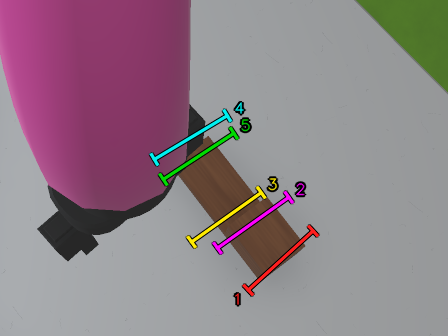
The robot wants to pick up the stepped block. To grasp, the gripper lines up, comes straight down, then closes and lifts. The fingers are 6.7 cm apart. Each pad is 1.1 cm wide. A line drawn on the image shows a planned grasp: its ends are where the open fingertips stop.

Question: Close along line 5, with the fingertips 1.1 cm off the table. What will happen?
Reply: It's held firmly, and lifts cleanly.
